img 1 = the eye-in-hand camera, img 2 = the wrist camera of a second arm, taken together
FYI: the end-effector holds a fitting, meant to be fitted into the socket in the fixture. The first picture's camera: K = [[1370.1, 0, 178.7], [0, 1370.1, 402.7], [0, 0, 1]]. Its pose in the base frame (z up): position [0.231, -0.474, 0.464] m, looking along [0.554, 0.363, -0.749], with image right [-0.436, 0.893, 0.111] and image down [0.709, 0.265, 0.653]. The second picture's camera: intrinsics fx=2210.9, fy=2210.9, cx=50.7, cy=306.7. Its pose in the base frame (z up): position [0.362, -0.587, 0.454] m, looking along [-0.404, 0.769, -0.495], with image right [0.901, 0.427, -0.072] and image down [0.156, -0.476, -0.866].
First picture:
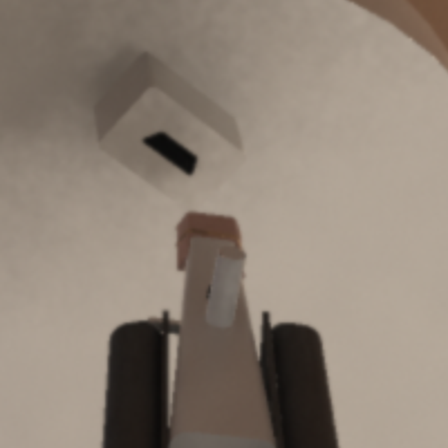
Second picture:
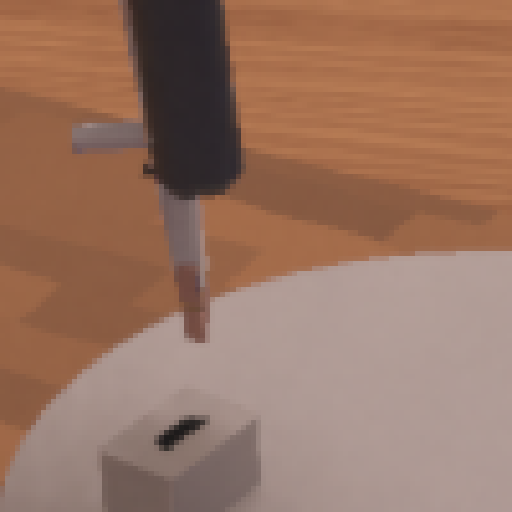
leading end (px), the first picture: (210, 222)
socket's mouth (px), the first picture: (173, 151)
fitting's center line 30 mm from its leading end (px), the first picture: (218, 399)
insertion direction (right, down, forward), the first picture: [-0.11, -0.65, 0.75]
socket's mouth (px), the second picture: (179, 431)
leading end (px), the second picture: (198, 323)
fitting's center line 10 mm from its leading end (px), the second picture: (185, 234)
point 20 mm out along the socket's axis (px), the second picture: (169, 242)
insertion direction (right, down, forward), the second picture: [0.07, 0.87, 0.50]
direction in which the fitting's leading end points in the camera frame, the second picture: [0.16, 0.80, 0.58]
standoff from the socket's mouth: 10 mm
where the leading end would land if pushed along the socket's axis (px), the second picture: (202, 414)
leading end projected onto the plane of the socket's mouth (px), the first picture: (198, 169)

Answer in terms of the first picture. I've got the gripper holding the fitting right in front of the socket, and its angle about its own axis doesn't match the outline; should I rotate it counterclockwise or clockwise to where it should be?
Rotate it 33.0° clockwise.

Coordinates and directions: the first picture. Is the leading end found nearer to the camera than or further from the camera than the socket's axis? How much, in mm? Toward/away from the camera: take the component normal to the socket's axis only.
further, 3 mm

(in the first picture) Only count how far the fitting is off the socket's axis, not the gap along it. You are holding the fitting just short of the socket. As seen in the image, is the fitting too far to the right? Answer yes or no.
Yes

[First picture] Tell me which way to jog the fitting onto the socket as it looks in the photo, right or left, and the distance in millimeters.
Left, 2 millimeters

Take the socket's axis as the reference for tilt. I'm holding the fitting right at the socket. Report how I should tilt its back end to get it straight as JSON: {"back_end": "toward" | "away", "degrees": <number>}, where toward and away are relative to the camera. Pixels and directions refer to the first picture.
{"back_end": "away", "degrees": 6.0}

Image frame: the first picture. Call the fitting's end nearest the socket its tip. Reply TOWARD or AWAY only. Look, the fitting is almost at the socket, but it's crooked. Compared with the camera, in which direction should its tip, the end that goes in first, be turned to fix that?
TOWARD

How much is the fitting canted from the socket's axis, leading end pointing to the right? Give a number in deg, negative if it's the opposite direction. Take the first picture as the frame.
5.0

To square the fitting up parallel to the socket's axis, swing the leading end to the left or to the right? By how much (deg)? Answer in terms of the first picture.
left, 5.0°

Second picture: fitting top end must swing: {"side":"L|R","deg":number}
{"side":"R","deg":4.7}

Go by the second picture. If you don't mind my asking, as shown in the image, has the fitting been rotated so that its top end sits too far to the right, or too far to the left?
Its top end sits 4.7° too far to the left.
